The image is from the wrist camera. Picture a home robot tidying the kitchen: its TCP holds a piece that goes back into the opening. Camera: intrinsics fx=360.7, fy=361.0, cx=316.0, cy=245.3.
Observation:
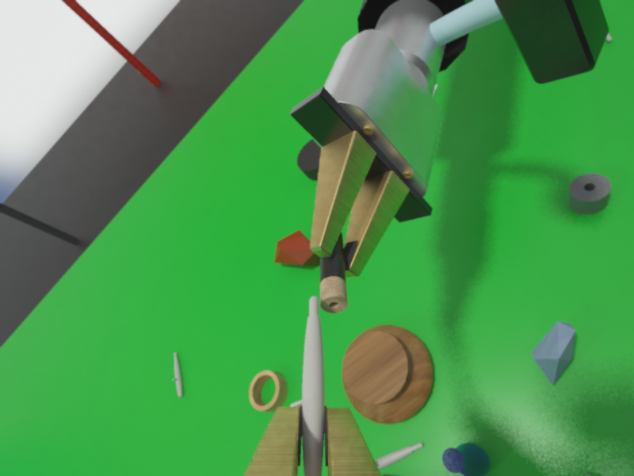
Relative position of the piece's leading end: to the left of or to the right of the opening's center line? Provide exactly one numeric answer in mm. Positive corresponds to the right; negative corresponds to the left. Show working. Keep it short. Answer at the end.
Tip at [314, 298], opening at [334, 305]
Gap along the axis ≈ 0.2 mm
Pushed straight in, it lands at [314, 297]
Its miss has a component of 19.6 px to the left
Scale that way ≈ 2.49 px/mm
Offset = 19.6 / 2.49 = 7.9 mm
Answer: -7.9
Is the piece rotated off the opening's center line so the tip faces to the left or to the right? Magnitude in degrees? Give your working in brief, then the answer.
Tip at [314, 298]
50 mm back along its center line: [313, 432]
If it were straight, that would be at [313, 432]
The difference has a component of 0.0 px to the right
At about 3.36 px/mm, that's 0.0 / 3.36 = 0.0 mm
Its tail end leans asin(0.0 / 50) = 0° that way
Answer: 0 degrees
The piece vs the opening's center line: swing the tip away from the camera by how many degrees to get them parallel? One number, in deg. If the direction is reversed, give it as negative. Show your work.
Tip at [314, 298]
50 mm back along its center line: [313, 432]
If it were straight, that would be at [313, 432]
The difference has a component of 0.0 px further from the camera
At about 1.21 px/mm, that's 0.0 / 1.21 = 0.0 mm
Its tail end leans asin(0.0 / 50) = 0° that way
Answer: 0
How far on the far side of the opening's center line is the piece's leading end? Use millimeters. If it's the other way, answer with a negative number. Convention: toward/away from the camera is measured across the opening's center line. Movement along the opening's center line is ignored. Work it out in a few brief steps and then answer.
Tip at [314, 298], opening at [334, 305]
Gap along the axis ≈ 0.2 mm
Pushed straight in, it lands at [314, 297]
Its miss has a component of 7.7 px nearer to the camera
Scale that way ≈ 1.52 px/mm
Offset = 7.7 / 1.52 = 5.1 mm
Answer: -5.1
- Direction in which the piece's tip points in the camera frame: [0.00, -0.70, 0.72]
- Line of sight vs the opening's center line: 54 degrees
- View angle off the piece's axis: 52 degrees
